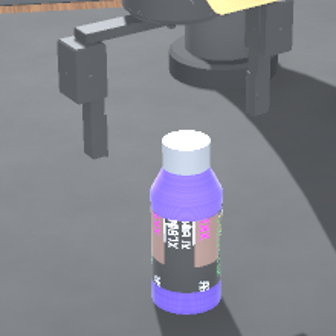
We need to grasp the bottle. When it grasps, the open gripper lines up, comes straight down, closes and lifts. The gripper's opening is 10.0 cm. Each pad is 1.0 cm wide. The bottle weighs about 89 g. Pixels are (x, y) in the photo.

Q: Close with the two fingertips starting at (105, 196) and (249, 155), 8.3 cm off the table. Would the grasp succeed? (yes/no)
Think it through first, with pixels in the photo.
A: Way in: clear.
The fingers overlap it by 2.3 cm from their tips.
Width at the pads: 3.3 cm
Once gripped, the pads press on it about 25° from head-on.
Weight: about 89 g
Center of mass: (186, 229), 0.3 cm horizontally from the middle of where it's gripped
The pads can hold that.
Answer: yes
